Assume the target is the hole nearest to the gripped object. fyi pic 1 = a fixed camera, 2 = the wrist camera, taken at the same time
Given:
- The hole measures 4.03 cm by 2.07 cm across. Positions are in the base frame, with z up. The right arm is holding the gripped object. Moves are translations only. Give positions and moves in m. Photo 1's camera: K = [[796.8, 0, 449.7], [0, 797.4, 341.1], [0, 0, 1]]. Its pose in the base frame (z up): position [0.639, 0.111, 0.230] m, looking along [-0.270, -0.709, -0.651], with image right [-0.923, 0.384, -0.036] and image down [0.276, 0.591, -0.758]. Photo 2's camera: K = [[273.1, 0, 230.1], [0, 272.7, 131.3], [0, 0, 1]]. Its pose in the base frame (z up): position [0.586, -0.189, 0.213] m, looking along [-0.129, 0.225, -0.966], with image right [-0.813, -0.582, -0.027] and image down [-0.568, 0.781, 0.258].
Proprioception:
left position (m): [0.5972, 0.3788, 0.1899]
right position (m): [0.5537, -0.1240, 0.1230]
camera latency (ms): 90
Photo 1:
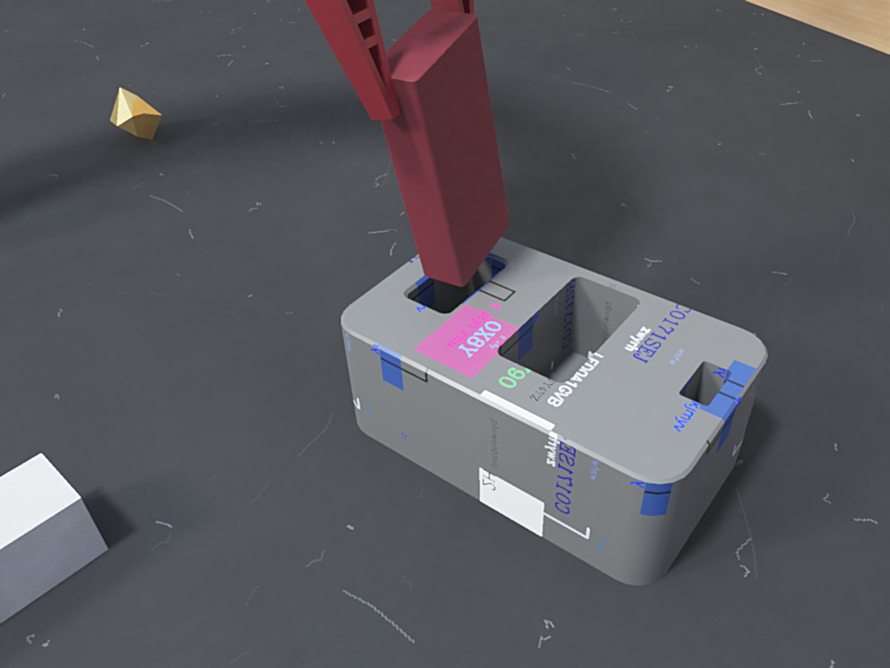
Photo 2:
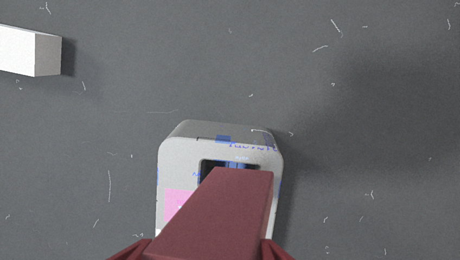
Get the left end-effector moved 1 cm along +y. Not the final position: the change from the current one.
[0.0000, 0.0100, 0.0000]
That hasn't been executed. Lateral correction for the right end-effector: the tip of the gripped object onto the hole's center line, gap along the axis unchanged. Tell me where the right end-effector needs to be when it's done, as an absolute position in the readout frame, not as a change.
[0.5607, -0.1188, 0.1230]
